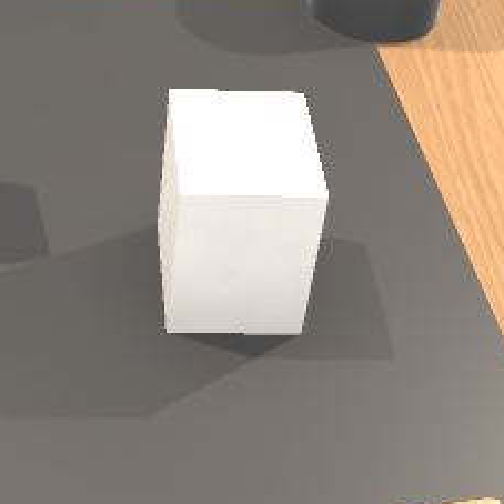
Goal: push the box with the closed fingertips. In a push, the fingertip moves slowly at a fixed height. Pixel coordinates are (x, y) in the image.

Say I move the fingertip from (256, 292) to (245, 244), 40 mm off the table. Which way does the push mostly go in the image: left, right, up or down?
up

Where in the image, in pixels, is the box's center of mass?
(235, 212)

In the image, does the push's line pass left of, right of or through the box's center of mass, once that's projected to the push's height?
Through it

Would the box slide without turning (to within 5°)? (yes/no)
yes
